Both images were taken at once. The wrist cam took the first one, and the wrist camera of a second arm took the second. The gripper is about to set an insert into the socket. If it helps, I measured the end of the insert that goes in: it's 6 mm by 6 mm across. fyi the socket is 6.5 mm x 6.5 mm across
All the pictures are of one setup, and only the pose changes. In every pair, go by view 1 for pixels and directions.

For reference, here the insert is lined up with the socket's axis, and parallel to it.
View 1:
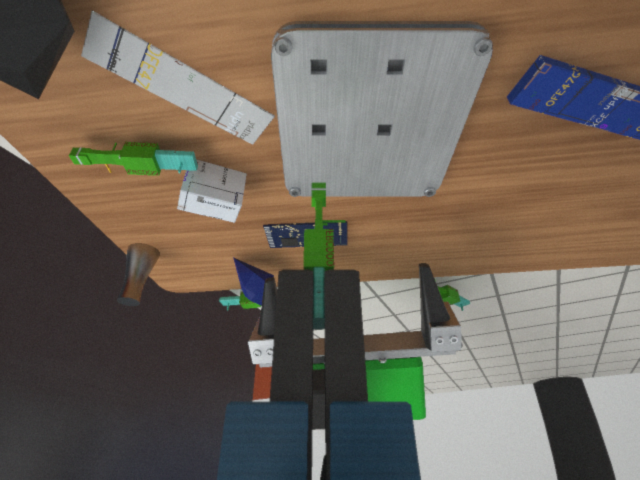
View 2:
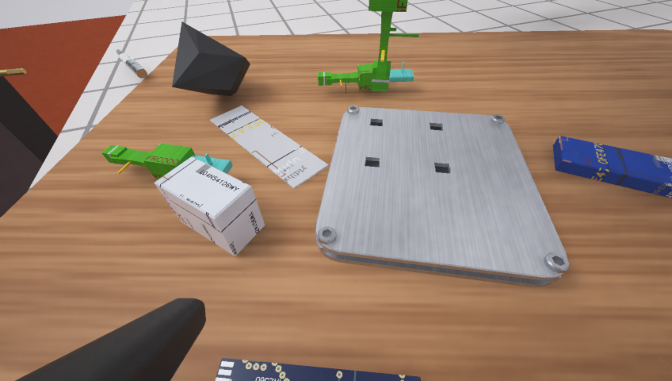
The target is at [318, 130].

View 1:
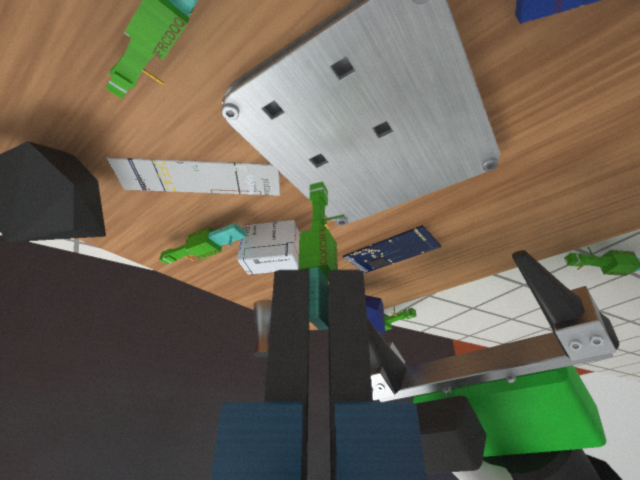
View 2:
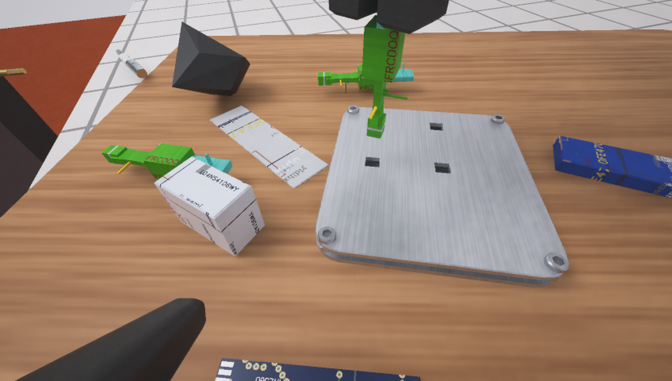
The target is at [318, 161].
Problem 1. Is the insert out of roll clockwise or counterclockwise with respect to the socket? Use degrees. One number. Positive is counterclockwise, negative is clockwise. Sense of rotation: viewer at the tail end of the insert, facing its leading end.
-13
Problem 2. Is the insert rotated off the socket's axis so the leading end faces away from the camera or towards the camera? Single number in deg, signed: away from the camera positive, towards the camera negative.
0
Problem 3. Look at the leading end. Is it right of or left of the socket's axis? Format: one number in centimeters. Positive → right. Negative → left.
0.00
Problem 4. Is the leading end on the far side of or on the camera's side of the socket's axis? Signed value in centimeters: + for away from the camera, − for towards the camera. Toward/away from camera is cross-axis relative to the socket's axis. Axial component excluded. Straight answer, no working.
-0.01
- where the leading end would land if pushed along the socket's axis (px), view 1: [318, 160]
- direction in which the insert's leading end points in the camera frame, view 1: [0.00, -0.82, 0.57]

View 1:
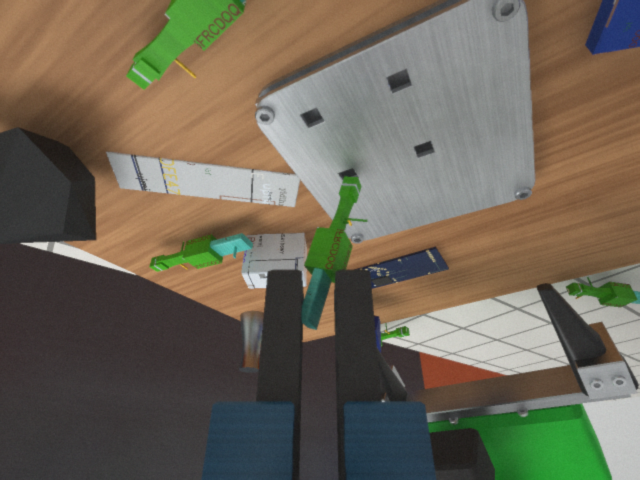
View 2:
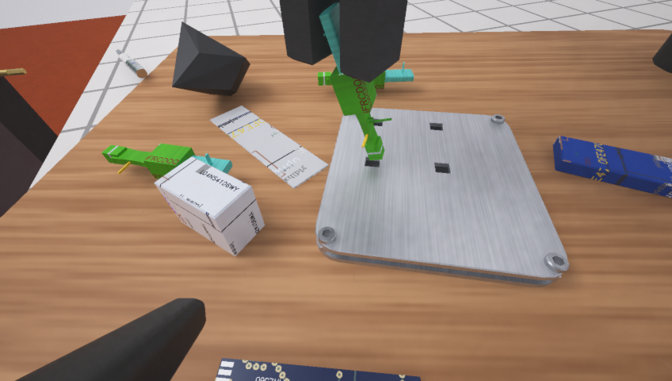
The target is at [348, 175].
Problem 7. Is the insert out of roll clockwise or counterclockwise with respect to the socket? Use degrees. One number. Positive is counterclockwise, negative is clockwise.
-8
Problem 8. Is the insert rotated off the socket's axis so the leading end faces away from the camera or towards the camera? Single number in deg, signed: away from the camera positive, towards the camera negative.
-7
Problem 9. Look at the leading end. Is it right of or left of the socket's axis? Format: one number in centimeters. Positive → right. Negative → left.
0.17
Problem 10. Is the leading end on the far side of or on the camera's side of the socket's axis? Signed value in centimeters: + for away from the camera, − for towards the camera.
-0.06
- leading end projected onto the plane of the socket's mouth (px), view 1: [352, 174]
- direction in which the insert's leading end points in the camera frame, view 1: [0.29, -0.86, 0.42]

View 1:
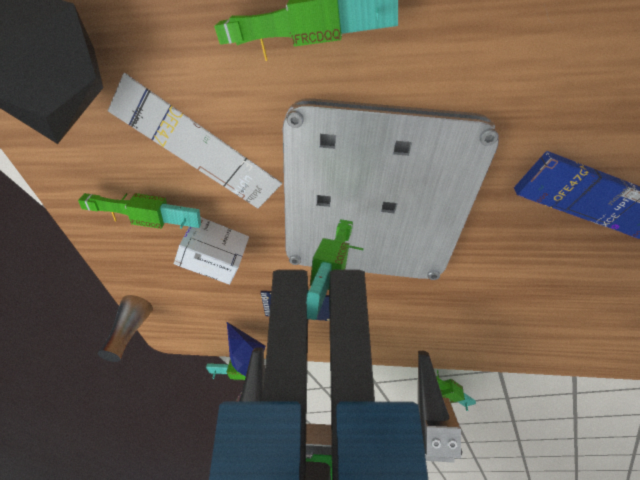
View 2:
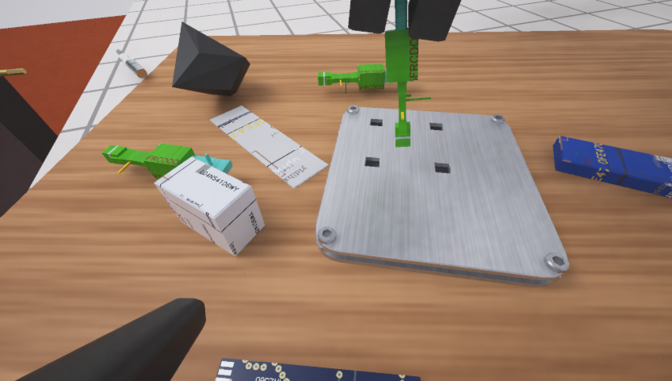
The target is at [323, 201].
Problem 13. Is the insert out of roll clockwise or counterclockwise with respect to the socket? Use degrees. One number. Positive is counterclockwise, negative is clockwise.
0
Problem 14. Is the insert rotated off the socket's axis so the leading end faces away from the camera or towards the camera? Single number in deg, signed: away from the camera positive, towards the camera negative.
16
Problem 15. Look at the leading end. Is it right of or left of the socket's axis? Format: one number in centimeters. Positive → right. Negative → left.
1.19
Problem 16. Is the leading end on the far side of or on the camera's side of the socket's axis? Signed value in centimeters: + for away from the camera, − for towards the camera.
0.23
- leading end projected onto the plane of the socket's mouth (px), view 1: [347, 207]
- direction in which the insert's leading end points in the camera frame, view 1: [0.24, -0.45, 0.86]
